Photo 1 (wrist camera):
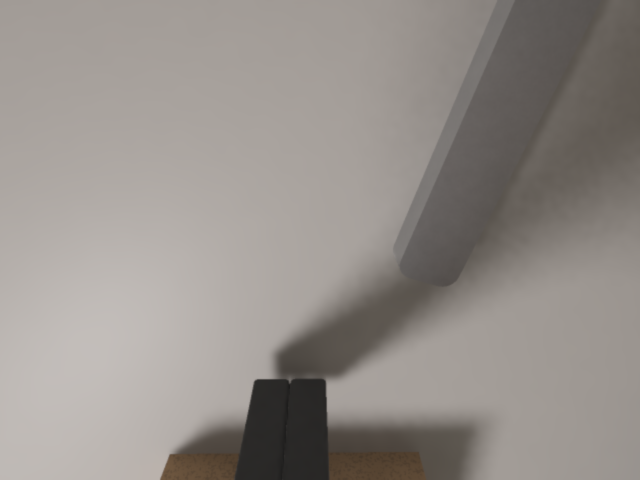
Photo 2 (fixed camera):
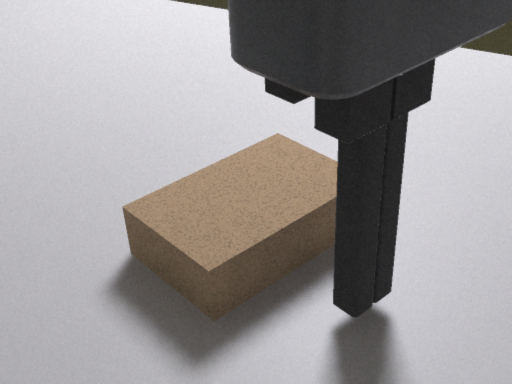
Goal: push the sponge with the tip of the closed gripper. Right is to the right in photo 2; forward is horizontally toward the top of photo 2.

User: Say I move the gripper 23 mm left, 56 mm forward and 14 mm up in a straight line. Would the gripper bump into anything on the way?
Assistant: Yes
